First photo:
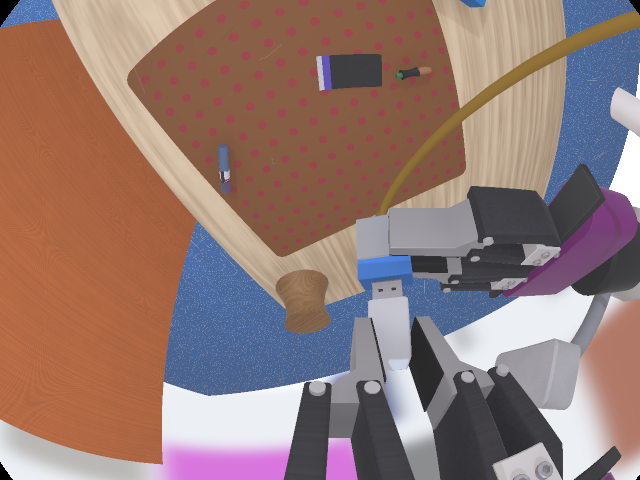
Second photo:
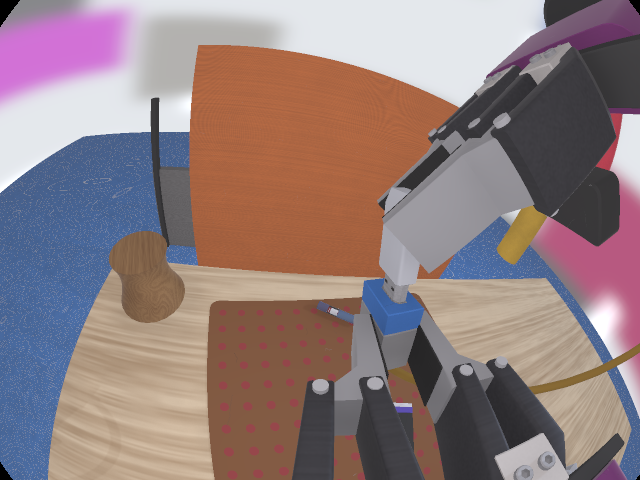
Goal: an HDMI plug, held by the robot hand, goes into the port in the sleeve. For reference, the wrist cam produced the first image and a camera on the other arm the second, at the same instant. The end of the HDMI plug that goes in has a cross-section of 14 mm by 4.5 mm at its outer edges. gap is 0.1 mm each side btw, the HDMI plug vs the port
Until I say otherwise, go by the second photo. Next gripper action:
It's lined up and straight, so slide it straight in.
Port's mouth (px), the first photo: [387, 282]
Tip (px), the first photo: [387, 282]
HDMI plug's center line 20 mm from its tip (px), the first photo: [389, 323]
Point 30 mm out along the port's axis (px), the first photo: [390, 344]
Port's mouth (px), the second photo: [392, 293]
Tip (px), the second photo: [392, 293]
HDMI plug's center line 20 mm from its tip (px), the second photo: [400, 248]
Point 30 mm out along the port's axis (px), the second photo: [403, 222]
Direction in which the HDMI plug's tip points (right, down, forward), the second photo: [-0.02, 0.92, 0.39]
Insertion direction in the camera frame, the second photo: [-0.02, 0.92, 0.39]
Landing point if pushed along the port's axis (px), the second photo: [392, 293]
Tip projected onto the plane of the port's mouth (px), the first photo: [387, 282]
